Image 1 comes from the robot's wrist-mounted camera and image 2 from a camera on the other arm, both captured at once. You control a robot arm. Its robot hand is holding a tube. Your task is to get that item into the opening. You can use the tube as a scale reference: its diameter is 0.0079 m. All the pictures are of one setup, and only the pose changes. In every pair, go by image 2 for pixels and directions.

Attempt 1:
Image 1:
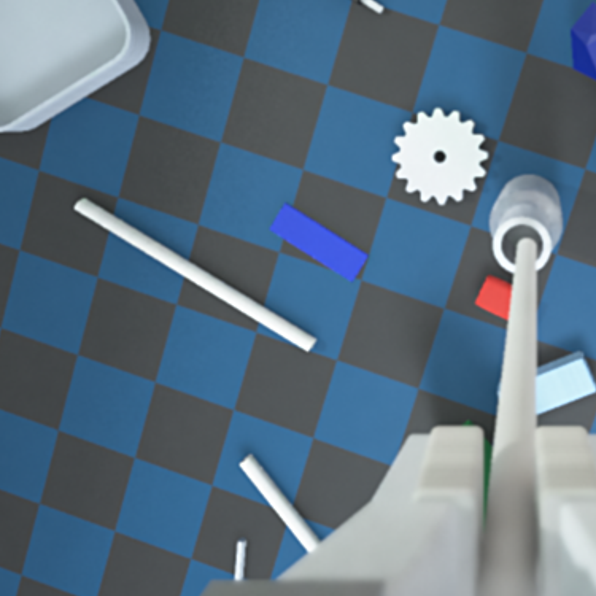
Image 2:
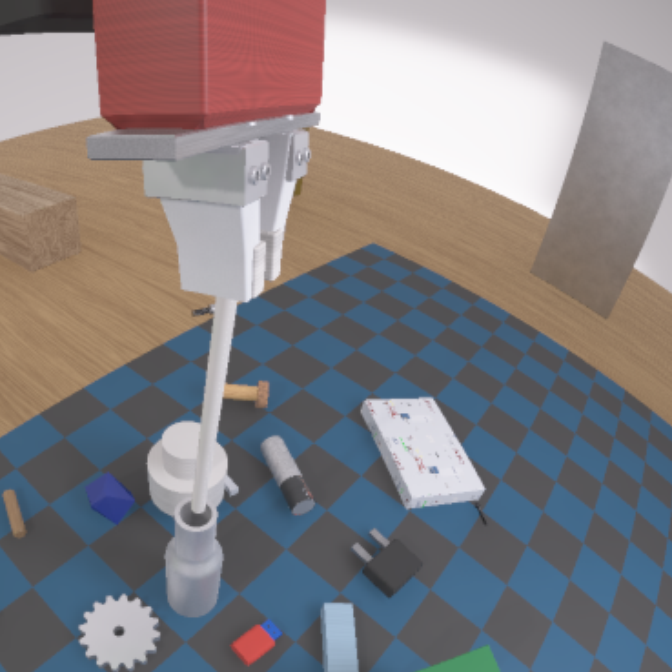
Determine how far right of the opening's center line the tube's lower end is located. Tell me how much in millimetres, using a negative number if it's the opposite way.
+1.0
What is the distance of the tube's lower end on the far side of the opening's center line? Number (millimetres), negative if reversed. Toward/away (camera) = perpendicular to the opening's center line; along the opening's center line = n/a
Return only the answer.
+1.9
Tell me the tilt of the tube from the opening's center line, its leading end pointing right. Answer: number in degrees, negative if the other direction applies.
-3
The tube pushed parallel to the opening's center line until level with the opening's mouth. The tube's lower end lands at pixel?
(197, 510)
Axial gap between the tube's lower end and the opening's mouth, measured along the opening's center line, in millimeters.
3.2 mm

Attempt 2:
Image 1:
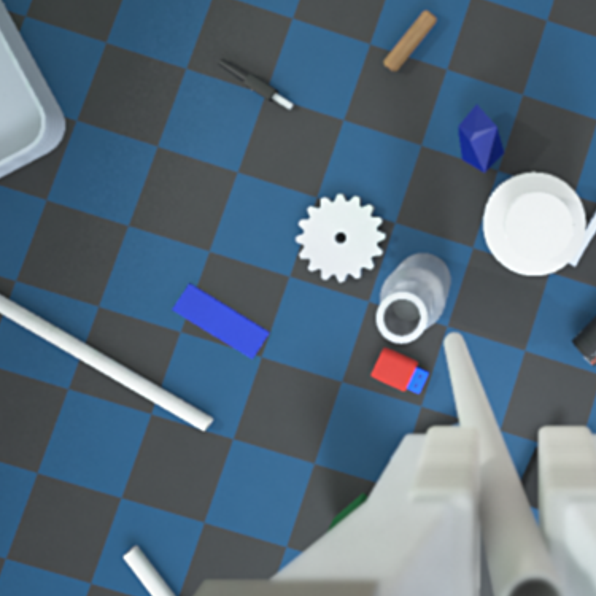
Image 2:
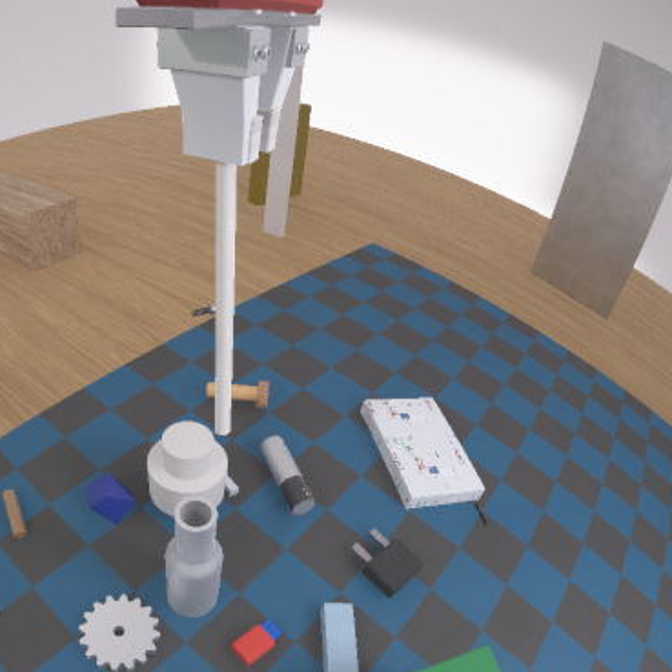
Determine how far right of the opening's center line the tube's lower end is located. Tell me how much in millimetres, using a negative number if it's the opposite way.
+11.0
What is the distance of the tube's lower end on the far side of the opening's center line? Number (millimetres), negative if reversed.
+24.1
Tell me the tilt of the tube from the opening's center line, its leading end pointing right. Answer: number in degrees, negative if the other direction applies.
+3
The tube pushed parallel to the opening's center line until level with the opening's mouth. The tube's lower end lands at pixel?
(217, 481)
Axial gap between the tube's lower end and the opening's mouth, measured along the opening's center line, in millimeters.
41.4 mm
